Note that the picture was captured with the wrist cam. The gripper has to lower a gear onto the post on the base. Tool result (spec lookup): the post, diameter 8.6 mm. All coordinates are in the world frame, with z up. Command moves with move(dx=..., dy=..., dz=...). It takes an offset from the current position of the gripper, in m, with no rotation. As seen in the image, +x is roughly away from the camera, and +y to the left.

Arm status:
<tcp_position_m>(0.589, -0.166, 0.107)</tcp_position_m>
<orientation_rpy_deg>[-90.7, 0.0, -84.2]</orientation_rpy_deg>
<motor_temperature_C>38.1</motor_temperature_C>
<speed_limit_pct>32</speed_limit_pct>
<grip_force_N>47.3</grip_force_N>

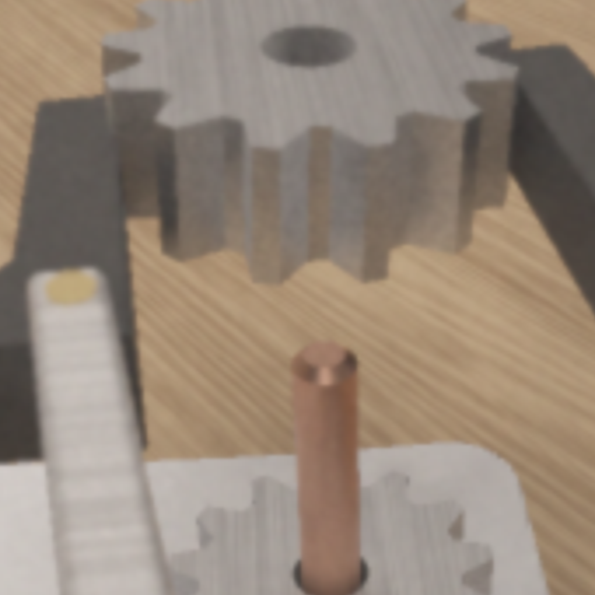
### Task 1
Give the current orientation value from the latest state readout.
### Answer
[-90.7, 0.0, -84.2]
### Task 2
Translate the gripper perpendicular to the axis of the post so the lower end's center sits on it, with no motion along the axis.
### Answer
move(dx=-0.002, dy=-0.001, dz=0.000)
